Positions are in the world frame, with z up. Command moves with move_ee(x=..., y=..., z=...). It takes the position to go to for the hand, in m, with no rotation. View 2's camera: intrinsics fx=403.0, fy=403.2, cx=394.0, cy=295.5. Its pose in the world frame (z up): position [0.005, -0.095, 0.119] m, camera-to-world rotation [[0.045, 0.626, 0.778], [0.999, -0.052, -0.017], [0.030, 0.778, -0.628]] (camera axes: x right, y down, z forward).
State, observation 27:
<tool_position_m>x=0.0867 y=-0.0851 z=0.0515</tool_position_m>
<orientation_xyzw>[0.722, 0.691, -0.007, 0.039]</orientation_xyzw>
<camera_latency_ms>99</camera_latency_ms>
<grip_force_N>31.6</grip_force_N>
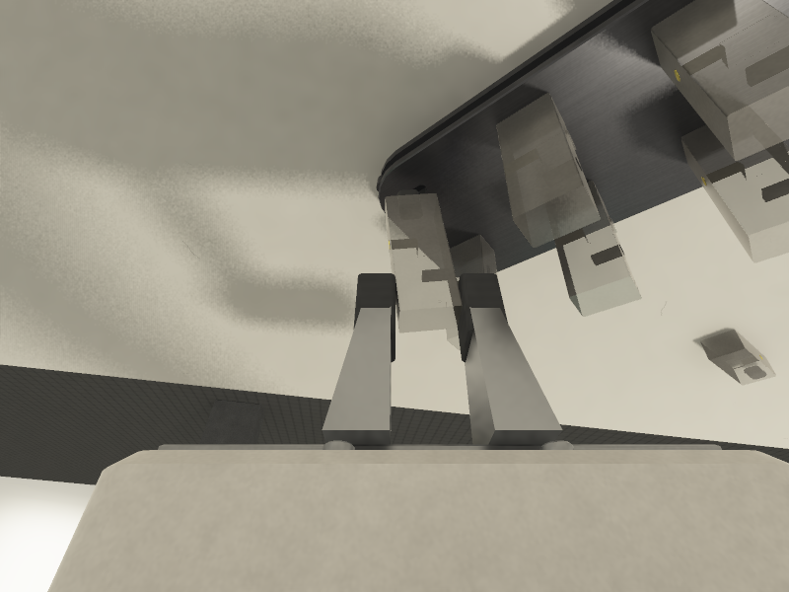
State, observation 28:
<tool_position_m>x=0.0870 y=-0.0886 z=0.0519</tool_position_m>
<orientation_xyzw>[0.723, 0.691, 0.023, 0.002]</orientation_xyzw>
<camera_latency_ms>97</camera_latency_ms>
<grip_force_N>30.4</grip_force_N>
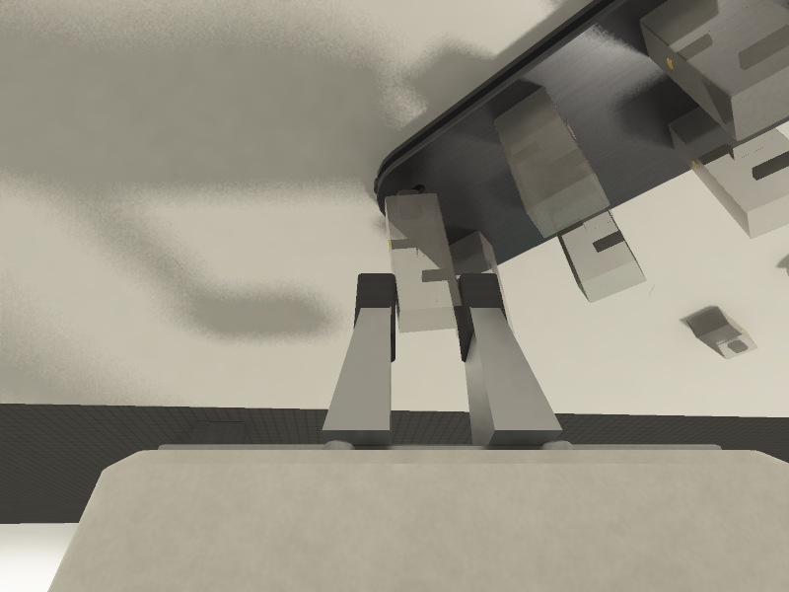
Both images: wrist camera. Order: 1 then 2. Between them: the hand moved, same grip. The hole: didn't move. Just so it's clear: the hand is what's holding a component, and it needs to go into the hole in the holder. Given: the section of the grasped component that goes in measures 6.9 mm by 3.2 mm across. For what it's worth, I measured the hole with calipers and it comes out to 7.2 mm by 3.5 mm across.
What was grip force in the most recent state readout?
30.4 N
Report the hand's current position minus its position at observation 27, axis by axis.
x=0.0003 y=-0.0035 z=0.0004
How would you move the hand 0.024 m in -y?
move_ee(x=0.0870, y=-0.1126, z=0.0519)
